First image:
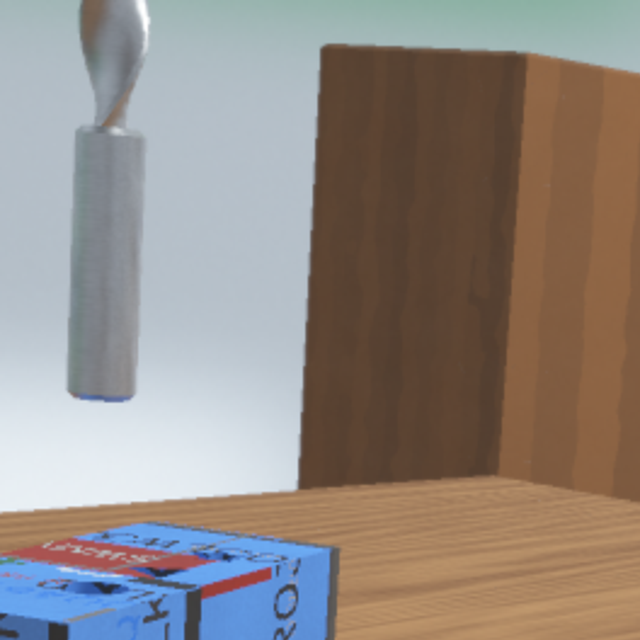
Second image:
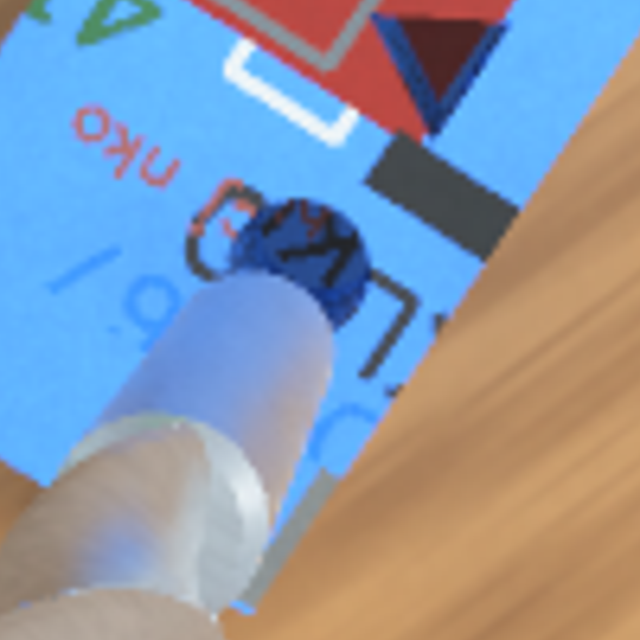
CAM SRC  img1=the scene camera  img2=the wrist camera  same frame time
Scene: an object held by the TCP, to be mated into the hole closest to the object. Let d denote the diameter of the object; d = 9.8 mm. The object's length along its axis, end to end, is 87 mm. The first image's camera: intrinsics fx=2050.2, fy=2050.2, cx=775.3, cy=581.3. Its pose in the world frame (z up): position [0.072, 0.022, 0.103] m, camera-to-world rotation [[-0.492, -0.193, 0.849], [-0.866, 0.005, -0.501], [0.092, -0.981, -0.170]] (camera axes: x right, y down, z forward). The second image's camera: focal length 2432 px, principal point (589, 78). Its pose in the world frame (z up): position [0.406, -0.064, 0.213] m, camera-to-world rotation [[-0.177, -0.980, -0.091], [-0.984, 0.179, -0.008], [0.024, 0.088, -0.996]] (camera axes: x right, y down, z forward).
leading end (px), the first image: (101, 398)
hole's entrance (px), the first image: (94, 588)
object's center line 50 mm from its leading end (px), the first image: (113, 49)
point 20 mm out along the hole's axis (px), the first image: (99, 455)
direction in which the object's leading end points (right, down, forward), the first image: [-0.09, 0.98, 0.17]
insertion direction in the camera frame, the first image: [-0.09, 0.98, 0.17]
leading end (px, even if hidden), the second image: (253, 350)
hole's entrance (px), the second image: (298, 270)
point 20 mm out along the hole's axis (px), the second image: (268, 323)
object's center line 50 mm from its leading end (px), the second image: (109, 605)
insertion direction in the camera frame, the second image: [-0.02, -0.09, 1.00]
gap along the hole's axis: 28 mm
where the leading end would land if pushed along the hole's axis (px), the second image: (298, 270)
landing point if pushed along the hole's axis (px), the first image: (94, 588)
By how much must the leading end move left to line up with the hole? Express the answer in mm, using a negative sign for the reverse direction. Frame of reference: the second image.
0
